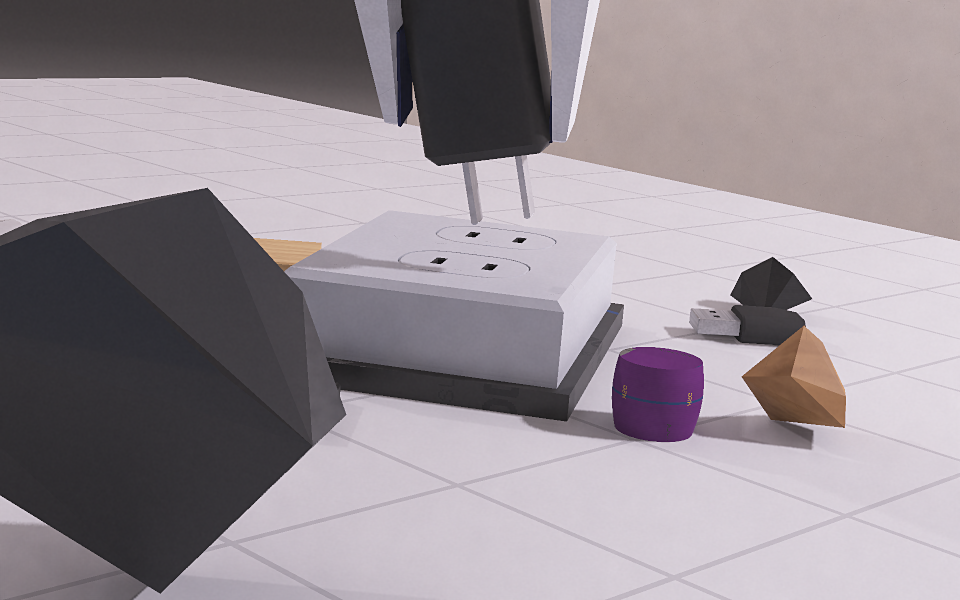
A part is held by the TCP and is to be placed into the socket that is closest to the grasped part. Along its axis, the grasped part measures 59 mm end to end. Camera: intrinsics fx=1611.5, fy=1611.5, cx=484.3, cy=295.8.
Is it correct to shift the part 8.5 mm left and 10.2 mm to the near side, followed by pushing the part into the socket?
No. That move goes the wrong way. Swing the part's rear end 13 deg right, pivoting on its leading end. Shift the part 8.5 mm left and 10.2 mm to the far side. Then push it straight in.
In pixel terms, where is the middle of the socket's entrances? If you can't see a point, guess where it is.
(464, 263)
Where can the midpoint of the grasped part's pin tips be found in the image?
(503, 219)
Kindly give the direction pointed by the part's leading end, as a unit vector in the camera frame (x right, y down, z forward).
[0.15, 0.97, 0.21]
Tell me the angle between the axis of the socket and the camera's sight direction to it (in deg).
78 deg
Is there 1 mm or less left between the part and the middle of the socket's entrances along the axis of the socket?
No
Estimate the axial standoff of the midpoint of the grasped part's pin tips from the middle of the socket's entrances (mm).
13.5 mm
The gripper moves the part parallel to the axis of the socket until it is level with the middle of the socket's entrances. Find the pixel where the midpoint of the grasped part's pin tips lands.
(498, 275)
